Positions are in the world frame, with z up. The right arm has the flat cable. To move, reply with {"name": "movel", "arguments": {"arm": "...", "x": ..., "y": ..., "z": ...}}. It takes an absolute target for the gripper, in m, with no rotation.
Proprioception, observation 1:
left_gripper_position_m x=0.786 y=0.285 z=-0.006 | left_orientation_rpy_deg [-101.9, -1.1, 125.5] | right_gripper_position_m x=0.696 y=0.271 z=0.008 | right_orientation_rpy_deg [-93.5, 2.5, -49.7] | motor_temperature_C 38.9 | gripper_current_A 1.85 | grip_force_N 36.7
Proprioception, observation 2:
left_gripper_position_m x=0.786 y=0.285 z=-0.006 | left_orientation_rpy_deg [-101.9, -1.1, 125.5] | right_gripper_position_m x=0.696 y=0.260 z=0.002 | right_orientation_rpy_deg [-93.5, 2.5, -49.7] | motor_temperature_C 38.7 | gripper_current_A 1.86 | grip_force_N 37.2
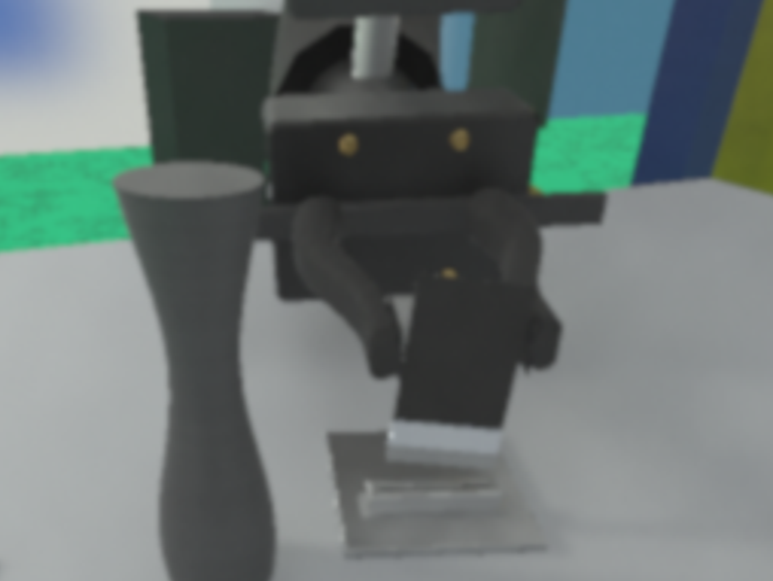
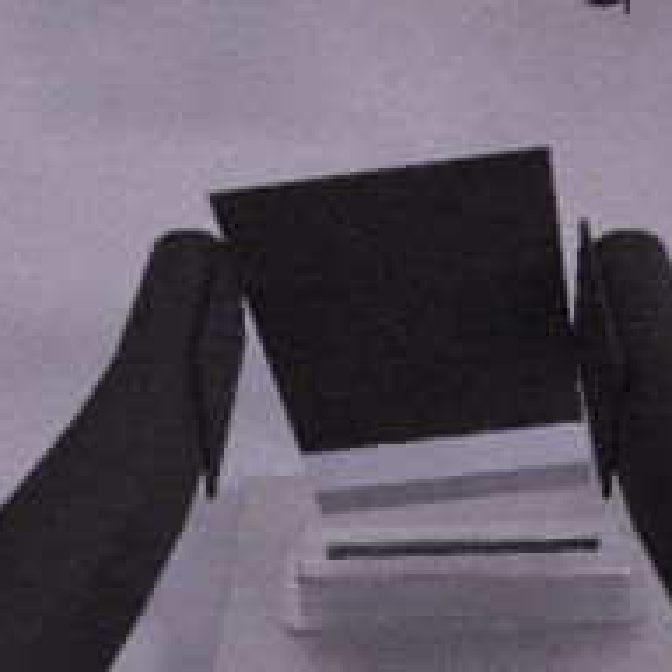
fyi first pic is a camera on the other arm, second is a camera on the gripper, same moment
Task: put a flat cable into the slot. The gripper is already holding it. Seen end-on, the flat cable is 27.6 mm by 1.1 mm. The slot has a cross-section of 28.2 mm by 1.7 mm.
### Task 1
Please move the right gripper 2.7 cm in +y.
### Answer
{"name": "movel", "arguments": {"arm": "right", "x": 0.696, "y": 0.287, "z": 0.002}}
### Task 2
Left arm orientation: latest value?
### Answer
[-101.9, -1.1, 125.5]
